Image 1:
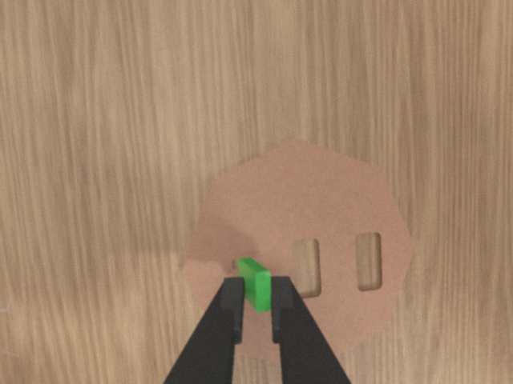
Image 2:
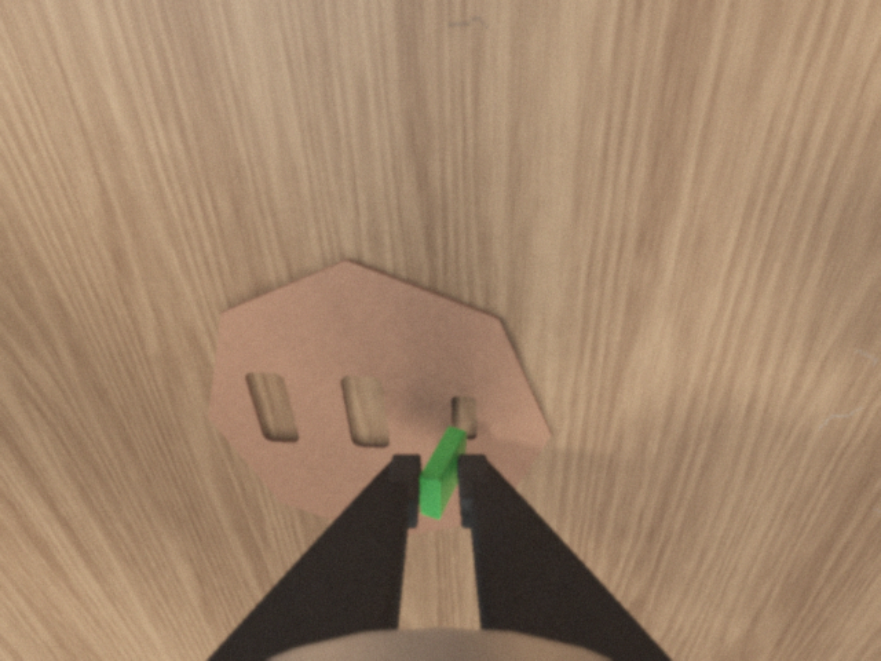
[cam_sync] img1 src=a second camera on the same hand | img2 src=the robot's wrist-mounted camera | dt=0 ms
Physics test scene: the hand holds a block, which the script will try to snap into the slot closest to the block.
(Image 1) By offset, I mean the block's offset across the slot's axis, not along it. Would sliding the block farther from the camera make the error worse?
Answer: No

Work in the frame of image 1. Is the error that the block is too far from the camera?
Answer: No

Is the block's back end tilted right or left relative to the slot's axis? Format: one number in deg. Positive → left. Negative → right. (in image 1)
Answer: -14

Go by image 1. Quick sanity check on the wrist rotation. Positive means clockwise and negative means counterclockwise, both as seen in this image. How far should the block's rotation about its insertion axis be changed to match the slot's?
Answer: -3°

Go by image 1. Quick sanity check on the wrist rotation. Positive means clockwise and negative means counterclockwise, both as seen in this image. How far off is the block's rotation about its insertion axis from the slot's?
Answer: 3°
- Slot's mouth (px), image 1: (241, 276)
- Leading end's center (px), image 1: (245, 274)
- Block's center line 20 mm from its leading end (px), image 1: (263, 292)
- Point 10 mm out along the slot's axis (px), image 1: (243, 284)
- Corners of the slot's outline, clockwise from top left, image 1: (231, 259), (248, 257), (251, 292), (234, 294)
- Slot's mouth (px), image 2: (464, 418)
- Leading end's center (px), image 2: (457, 446)
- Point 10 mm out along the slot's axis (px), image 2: (460, 442)
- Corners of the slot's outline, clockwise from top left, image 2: (450, 396), (476, 397), (476, 440), (452, 438)
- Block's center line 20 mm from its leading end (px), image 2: (429, 498)
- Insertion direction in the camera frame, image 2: [0.13, -0.53, 0.84]
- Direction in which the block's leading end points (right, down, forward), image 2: [0.37, -0.50, 0.78]
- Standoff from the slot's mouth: 8.4 mm
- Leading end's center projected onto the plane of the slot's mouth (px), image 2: (460, 427)
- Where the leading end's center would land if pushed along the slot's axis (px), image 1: (243, 268)

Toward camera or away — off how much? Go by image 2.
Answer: 3.5 mm away from the camera.

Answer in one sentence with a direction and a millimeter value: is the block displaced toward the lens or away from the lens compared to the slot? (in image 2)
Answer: It is displaced 3.5 mm away from the lens.
